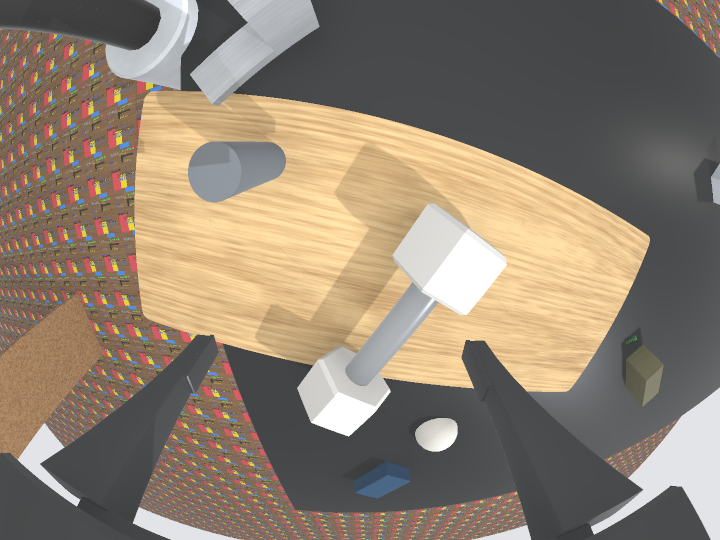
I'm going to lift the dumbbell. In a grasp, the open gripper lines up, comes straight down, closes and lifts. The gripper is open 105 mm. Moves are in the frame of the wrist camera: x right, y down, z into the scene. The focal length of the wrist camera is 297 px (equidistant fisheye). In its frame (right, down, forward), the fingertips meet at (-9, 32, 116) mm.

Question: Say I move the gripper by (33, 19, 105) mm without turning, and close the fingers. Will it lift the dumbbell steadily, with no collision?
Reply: No

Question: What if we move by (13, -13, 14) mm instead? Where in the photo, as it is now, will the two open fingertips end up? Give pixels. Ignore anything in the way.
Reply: (254, 311) and (480, 312)

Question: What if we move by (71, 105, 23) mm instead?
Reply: (375, 501) and (532, 478)

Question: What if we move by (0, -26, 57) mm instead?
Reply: (257, 279) and (432, 281)

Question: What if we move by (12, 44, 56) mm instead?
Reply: (280, 391) and (446, 392)

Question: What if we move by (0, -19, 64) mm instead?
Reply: (261, 289) and (429, 291)

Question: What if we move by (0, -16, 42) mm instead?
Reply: (249, 298) and (438, 301)

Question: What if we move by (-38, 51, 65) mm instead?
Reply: (217, 388) and (368, 399)
